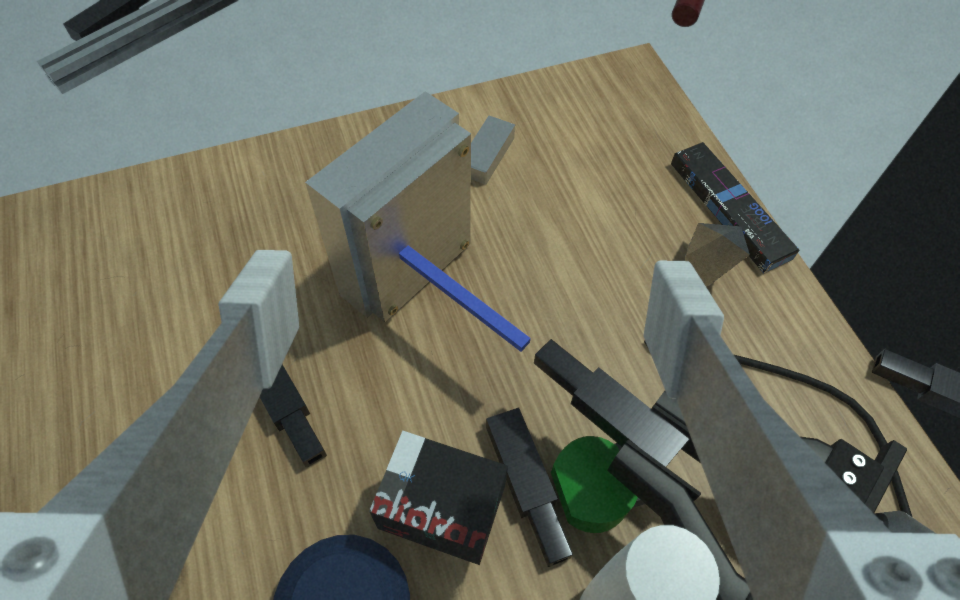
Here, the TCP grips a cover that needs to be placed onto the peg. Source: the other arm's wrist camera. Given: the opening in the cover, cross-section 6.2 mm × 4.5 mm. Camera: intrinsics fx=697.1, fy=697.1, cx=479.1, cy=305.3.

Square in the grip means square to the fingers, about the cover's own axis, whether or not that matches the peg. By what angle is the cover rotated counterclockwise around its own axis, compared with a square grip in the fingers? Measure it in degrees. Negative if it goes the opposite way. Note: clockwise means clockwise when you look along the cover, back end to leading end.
0
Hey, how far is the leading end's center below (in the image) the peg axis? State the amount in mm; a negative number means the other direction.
-2
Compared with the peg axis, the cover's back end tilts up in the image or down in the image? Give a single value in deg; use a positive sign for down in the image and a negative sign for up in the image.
+2
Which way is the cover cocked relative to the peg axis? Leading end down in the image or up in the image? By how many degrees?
up, 2 degrees
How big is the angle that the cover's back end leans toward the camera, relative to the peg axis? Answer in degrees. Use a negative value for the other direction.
+2
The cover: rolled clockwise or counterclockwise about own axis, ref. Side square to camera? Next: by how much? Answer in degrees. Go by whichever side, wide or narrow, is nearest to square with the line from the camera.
clockwise, 24 degrees
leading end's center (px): [542, 350]
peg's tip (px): [525, 345]
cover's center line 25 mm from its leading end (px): [590, 390]
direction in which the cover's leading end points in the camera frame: [-0.72, -0.59, 0.35]
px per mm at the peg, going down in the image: 2.5
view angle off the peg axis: 76 degrees
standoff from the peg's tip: 7 mm
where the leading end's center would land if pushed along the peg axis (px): [529, 341]
